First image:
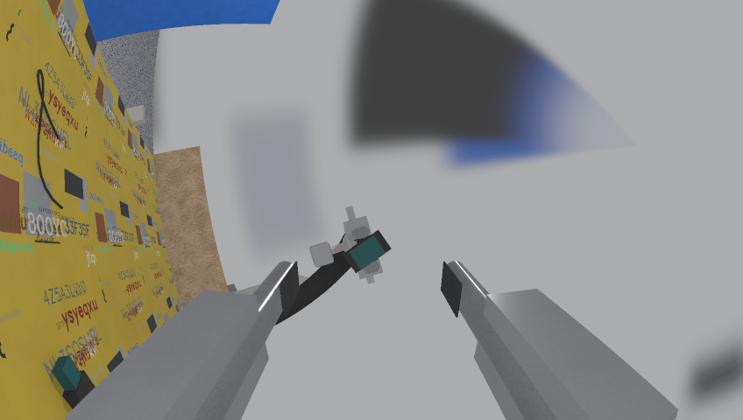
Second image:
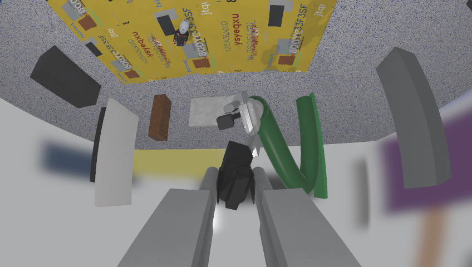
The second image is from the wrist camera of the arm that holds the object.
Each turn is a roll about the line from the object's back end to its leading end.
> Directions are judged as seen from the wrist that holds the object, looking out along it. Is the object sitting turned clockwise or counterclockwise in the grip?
Clockwise
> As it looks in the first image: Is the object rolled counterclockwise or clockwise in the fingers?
Counterclockwise
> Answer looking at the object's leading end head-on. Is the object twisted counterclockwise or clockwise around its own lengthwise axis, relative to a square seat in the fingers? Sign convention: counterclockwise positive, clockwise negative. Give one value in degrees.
17.9
